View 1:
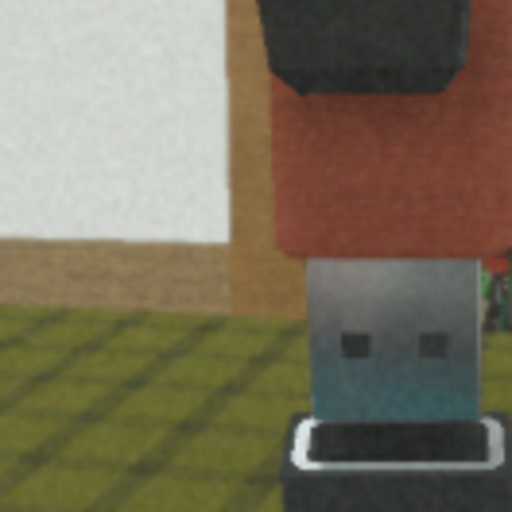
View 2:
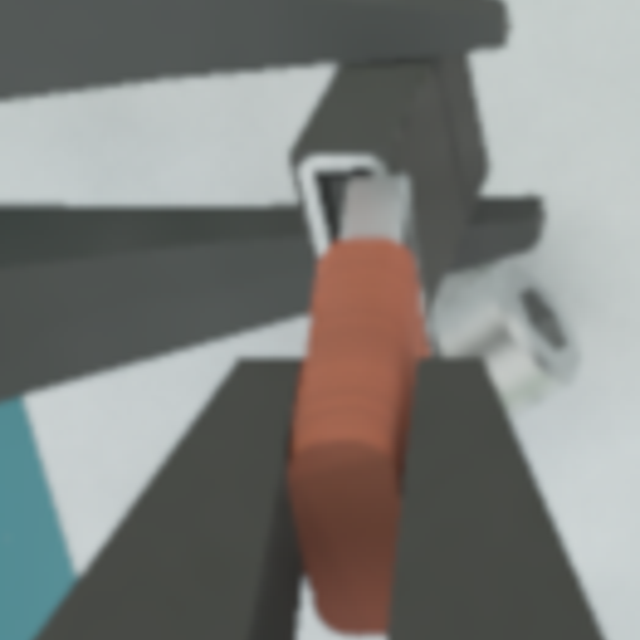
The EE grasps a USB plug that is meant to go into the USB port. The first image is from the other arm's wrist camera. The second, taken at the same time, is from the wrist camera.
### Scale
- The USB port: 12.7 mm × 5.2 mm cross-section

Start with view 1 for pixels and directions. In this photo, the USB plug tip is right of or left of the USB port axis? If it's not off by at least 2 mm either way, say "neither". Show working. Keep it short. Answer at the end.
Leading end at [398, 412], USB port at [398, 443]
Gap along the axis ≈ 0.9 mm
Pushed straight in, it lands at [398, 423]
Its miss has a component of 0.4 px right
Scale that way ≈ 14.08 px/mm
Offset = 0.4 / 14.08 = 0.0 mm
Answer: neither
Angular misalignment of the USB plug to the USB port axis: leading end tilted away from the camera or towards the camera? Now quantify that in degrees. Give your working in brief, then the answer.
If it were straight, the USB plug would be seen about 59° from end-on
It's seen about 71° from end-on
Its back end leans 71 - 59 = 12° away from the camera, so its leading end points towards the camera
Answer: Towards, 12 deg
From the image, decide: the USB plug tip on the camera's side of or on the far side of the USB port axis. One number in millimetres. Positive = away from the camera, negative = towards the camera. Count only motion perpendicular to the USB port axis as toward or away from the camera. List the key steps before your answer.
View 1: leading end at [398, 412], USB port at [398, 443]
View 2: leading end at [387, 241], USB port at [357, 236]
Let g be the gap along the axis, d the offset away from view 1's camera, and s the offset to the right in view 1
s ≈ 0.0 mm
In view 1 it looks 2.2 mm out along the axis: 0.84 g + 0.53 d = 2.2
In view 2 it looks -0.7 mm out along the axis: 0.61 g - 0.45 d + 0.65 s = -0.7
Solving: g = 0.9 mm, d = 2.8 mm
Answer: 2.8
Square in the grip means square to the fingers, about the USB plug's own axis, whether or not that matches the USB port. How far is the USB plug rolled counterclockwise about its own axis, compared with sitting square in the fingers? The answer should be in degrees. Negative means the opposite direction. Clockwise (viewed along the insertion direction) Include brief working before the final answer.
Across its leading end, its midline runs from [315, 412] to [482, 413]
Square in the fingers, that would run from [316, 410] to [482, 415]
So it's rolled about 4° counterclockwise
Answer: 4
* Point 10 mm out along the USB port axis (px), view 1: [396, 316]
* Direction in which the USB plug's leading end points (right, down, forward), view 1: [0.01, 0.92, 0.38]
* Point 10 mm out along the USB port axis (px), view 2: [321, 309]
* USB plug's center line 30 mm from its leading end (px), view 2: [360, 475]
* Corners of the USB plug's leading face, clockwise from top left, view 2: [347, 177], [406, 172], [426, 304], [369, 309]
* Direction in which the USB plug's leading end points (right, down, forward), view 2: [0.12, -0.45, 0.88]
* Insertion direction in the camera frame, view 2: [0.32, -0.48, 0.82]
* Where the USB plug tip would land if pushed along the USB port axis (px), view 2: [390, 235]
